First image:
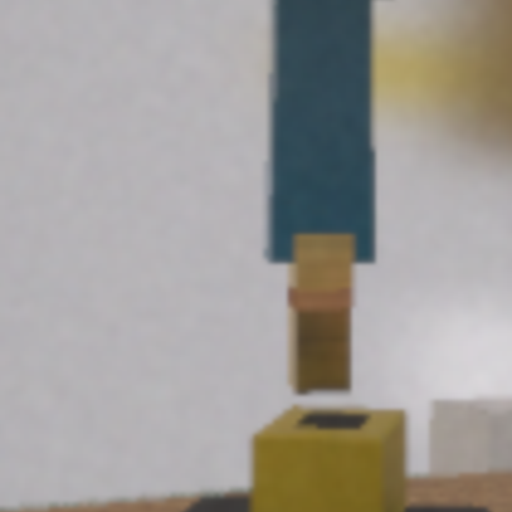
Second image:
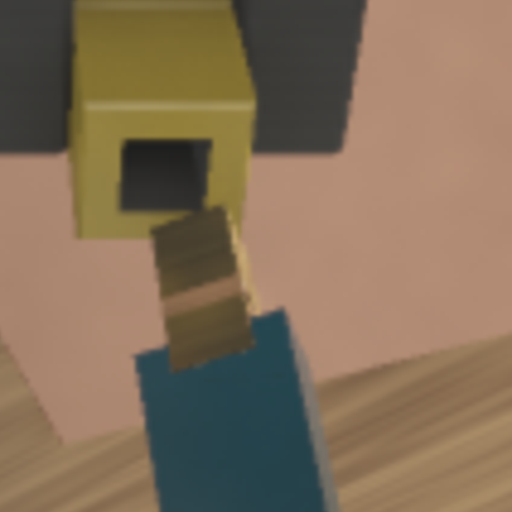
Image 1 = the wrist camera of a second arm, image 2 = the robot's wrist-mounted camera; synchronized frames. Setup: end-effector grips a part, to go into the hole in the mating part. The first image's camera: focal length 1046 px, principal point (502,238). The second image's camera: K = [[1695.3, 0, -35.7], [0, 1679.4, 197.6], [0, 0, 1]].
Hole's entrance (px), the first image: (333,420)
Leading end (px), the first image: (318,387)
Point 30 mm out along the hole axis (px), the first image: (335,121)
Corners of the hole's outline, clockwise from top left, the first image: (292,426), (310,412), (372,414), (358,429)
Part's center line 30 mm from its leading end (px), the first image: (320,100)
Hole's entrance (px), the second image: (164,176)
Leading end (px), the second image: (199,242)
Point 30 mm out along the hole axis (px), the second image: (211,459)
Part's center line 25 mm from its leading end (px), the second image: (244,480)
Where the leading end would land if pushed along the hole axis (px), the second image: (196,224)
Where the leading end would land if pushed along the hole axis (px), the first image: (318,409)
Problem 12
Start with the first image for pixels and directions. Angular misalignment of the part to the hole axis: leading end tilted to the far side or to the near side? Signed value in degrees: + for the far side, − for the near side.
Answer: 0
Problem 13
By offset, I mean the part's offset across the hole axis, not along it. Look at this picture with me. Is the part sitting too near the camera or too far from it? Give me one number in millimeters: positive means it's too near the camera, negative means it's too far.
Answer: -5.0 mm
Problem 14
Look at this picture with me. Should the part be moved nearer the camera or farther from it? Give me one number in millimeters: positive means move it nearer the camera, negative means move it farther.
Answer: +5.0 mm
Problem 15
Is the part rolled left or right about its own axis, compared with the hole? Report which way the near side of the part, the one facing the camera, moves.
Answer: Right
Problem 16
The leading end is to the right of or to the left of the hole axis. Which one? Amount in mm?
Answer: Left, 1.5 mm
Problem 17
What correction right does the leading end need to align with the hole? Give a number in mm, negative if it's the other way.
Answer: 1.5
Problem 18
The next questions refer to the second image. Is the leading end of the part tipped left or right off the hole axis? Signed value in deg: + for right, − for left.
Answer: 0
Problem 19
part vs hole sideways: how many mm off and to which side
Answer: 1.7 mm, right
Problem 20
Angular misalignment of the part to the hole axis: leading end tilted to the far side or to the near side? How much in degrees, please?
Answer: 0°
